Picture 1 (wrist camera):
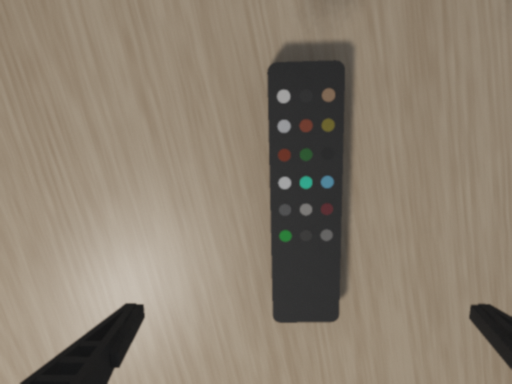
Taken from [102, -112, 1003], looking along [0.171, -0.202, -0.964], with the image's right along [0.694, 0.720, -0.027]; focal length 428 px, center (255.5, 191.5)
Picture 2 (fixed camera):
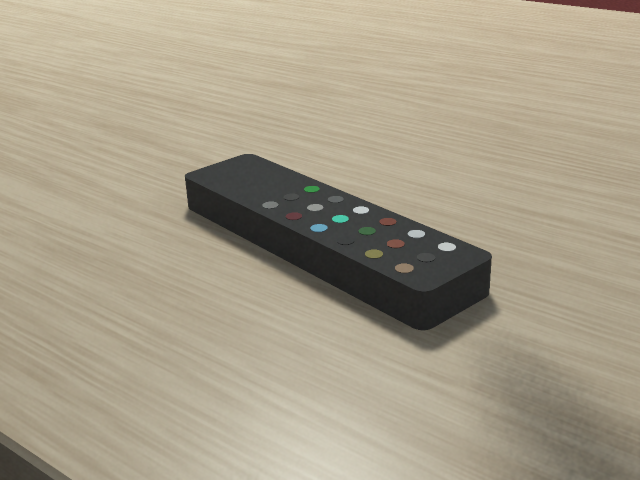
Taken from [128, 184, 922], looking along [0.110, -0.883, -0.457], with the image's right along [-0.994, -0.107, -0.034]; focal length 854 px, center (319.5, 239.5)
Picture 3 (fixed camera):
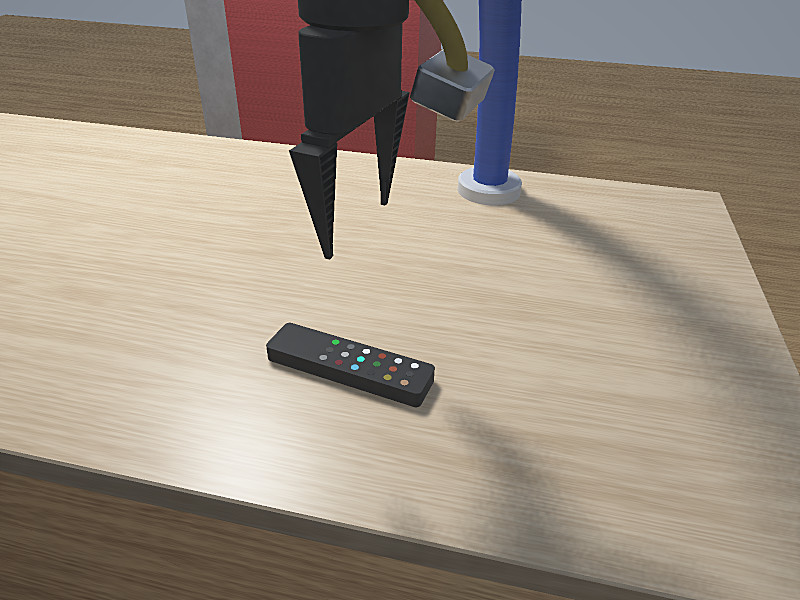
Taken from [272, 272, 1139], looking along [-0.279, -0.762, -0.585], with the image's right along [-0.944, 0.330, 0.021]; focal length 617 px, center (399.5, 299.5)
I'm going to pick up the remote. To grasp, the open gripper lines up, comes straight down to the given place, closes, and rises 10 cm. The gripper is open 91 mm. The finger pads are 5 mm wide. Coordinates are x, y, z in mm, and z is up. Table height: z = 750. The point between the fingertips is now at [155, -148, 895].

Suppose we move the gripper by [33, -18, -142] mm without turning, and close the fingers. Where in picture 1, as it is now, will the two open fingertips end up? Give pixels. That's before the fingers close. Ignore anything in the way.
[227, 242] and [373, 242]

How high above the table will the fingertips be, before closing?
3 mm

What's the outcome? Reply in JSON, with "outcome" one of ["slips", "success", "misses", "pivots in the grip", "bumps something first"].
{"outcome": "success"}

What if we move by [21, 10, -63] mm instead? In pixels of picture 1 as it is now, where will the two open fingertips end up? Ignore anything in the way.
[237, 249] and [451, 249]

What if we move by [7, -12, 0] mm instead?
[135, 351] and [448, 353]

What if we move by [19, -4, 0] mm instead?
[184, 361] and [497, 363]

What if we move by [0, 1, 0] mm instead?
[146, 309] and [470, 309]

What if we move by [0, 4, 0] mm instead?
[154, 302] and [480, 303]

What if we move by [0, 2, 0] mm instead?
[150, 304] and [476, 305]
